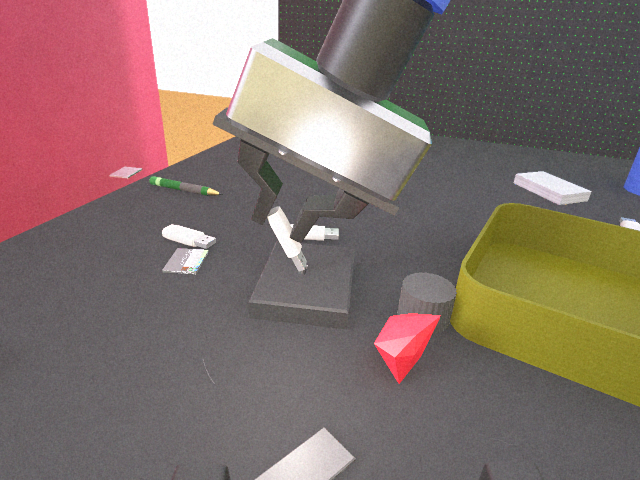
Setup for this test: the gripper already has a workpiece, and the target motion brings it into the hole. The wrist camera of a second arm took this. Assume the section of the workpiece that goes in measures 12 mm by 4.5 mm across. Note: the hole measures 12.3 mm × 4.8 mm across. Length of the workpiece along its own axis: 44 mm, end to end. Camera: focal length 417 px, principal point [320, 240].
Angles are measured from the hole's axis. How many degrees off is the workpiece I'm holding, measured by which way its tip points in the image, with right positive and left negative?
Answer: 27°

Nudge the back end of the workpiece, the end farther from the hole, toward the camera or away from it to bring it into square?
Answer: Toward the camera

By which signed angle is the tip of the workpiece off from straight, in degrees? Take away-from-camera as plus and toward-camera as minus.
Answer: -5°
